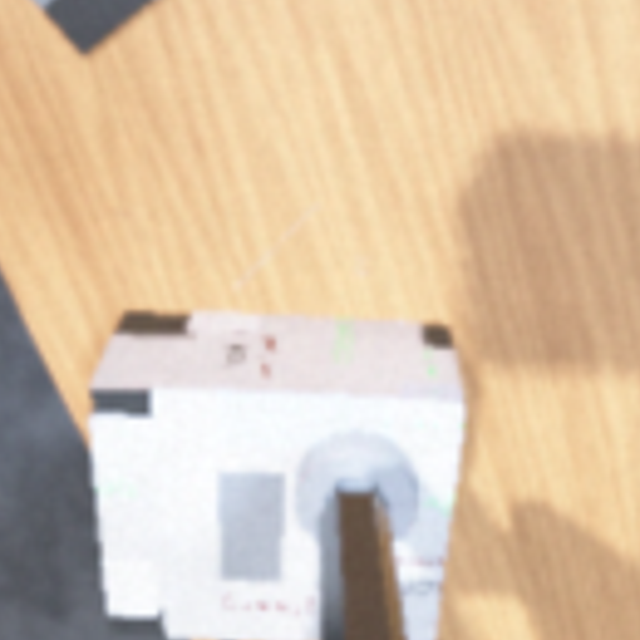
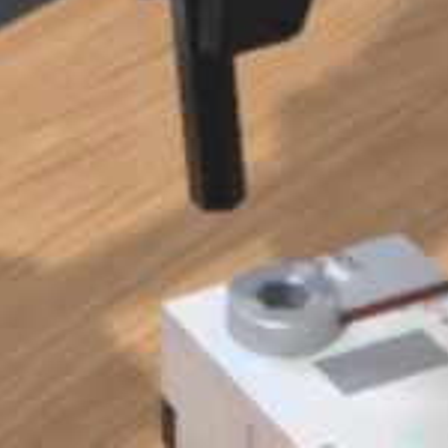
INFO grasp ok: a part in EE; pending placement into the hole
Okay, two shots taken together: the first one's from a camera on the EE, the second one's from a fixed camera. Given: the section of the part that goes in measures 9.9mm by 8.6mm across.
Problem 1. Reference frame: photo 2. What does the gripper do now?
Tilt the part's tail end 5° right, pivoting on its tip. Move the part 11.4 mm right and 8.1 mm away from the camera. Then slide it straight in.
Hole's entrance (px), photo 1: [356, 505]
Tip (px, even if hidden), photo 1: [353, 516]
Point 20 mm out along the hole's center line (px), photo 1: [355, 583]
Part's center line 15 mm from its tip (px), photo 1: [358, 577]
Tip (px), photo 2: [218, 201]
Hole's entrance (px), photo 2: [283, 293]
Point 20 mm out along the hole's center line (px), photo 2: [285, 196]
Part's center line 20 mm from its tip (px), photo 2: [209, 100]
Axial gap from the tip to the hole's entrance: 23.6 mm
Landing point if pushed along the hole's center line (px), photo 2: [217, 317]
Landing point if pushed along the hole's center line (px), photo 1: [354, 428]
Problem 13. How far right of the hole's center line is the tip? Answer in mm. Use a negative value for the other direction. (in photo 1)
-0.4
